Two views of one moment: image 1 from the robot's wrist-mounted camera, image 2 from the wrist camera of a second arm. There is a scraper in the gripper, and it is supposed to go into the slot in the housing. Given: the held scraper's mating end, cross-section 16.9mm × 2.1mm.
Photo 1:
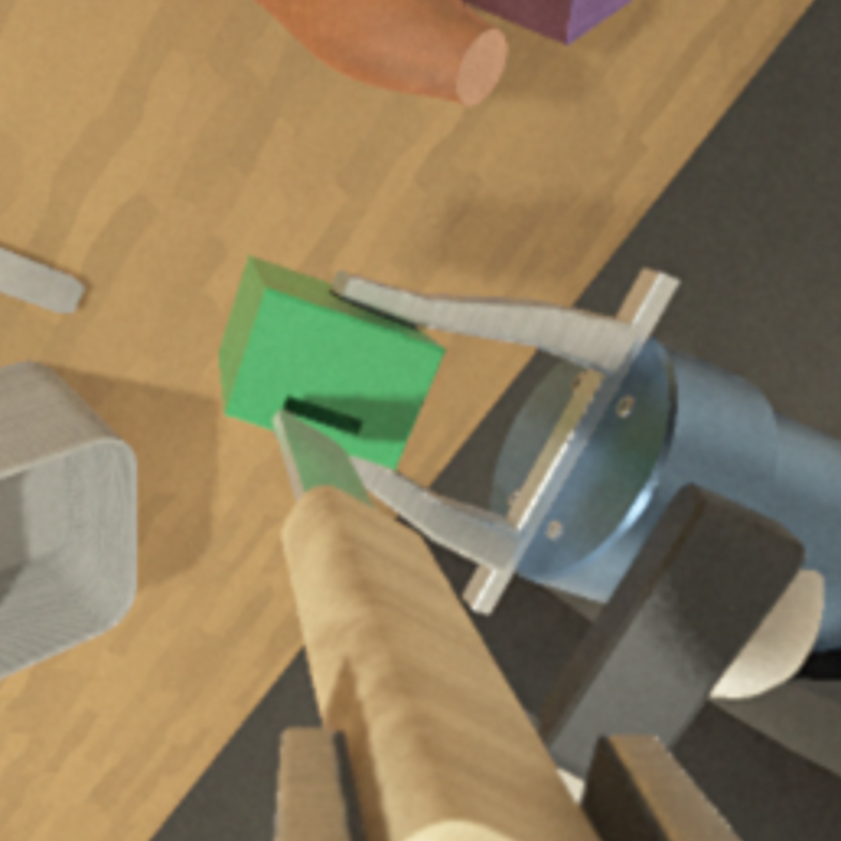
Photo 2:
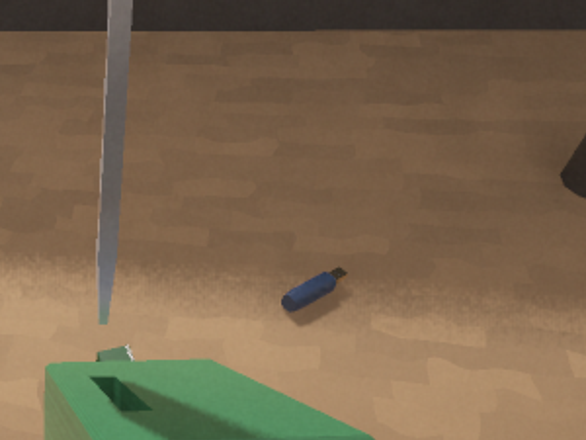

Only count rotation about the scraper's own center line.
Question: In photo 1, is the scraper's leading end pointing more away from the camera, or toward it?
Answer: Away
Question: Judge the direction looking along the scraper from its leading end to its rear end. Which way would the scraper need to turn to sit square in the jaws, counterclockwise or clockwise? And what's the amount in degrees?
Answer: 28° clockwise
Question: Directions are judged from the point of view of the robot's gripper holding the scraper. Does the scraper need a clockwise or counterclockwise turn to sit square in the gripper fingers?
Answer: Counterclockwise
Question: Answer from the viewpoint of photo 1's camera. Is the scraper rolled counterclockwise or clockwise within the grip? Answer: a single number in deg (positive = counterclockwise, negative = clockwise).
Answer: -28
